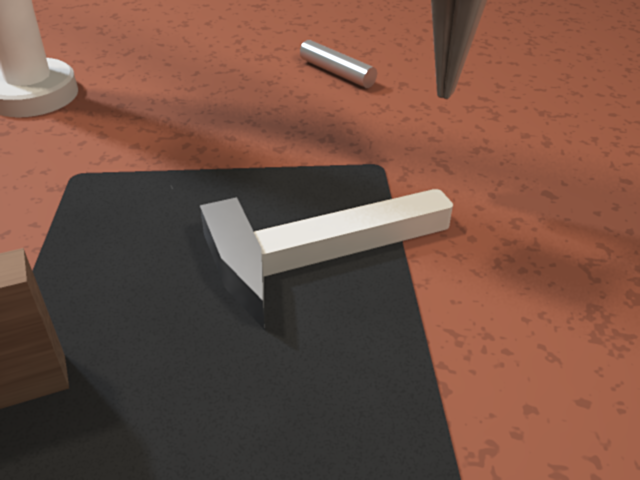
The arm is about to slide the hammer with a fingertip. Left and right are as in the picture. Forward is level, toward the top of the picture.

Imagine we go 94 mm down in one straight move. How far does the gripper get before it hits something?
About 86 mm
